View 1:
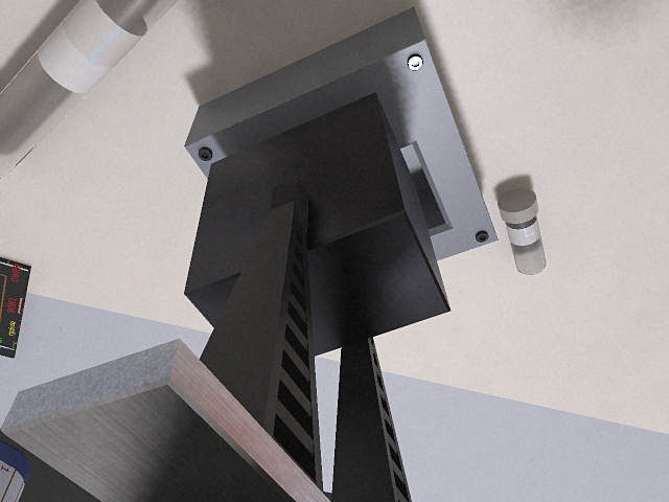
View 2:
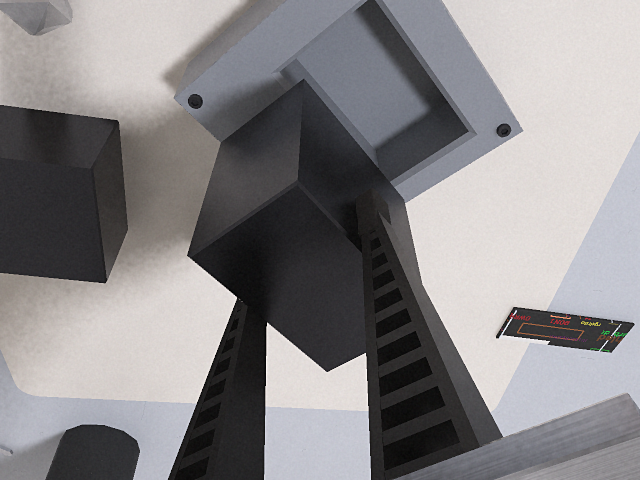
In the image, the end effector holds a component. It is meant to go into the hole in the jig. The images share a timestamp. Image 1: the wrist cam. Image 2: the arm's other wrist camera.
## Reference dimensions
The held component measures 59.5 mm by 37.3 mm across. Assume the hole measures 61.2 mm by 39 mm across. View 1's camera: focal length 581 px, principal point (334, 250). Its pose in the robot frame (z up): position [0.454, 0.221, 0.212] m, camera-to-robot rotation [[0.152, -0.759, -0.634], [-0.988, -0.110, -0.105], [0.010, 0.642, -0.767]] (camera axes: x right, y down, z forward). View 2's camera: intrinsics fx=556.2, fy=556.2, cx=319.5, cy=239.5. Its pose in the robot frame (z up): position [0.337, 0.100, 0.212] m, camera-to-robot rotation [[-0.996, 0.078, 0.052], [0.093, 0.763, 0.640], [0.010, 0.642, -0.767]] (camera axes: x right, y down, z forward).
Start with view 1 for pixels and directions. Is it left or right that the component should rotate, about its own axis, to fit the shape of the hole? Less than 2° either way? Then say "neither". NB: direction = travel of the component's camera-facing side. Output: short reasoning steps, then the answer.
Across its leading end, its midline runs from (241, 202) to (393, 139)
Matched to the hole, that would run from (241, 203) to (393, 138)
So it's rolled about 1° right
Answer: neither
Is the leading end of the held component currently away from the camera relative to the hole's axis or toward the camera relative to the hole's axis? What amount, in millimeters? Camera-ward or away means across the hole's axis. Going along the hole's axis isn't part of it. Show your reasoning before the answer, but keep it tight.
View 1: leading end at (315, 172), hole at (355, 217)
View 2: leading end at (315, 170), hole at (378, 105)
Let g be the gap along the axis, d the offset away from view 1's camera, and s the offset to the right in view 1
s ≈ -14.2 mm
In view 1 it looks -16.2 mm out along the axis: 0.6 g + 0.8 d + 0.04 s = -16.2
In view 2 it looks -26.5 mm across the axis (right is positive): 1.0 d - 0.02 s = -26.5
Solving: g = 9.7 mm, d = -26.8 mm
Answer: toward, 26.8 mm
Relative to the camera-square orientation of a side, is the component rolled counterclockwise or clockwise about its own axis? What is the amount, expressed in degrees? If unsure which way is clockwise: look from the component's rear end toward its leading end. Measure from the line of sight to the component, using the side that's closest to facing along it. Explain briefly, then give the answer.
Across its leading end, its midline runs from (241, 202) to (393, 139)
Square to the camera, that would run from (230, 176) to (399, 168)
So it's rolled about 23° counterclockwise
Answer: counterclockwise, 23°
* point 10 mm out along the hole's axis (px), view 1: (356, 233)
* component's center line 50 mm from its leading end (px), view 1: (319, 268)
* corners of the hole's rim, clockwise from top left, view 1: (260, 207), (412, 146), (446, 226), (306, 275)
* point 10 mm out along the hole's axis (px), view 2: (380, 118)
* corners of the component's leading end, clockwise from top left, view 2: (224, 141), (303, 80), (401, 198), (325, 244)
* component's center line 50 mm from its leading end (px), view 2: (314, 258)
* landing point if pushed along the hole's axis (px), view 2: (315, 156)
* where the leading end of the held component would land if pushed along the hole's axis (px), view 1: (315, 157)
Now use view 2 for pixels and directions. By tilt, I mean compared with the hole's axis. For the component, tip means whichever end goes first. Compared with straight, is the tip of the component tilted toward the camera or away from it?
The tip is tilted 2° away from the camera.
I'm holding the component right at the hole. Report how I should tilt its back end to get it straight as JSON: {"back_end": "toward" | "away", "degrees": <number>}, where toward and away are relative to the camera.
{"back_end": "away", "degrees": 2}
